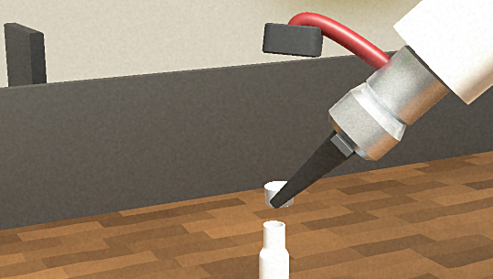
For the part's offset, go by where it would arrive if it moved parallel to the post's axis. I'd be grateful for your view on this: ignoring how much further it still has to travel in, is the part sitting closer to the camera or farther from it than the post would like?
farther
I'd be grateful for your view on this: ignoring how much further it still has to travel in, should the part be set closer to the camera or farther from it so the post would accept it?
closer
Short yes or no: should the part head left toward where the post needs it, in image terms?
Yes
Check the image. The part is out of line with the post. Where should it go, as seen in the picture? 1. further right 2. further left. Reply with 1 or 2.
2
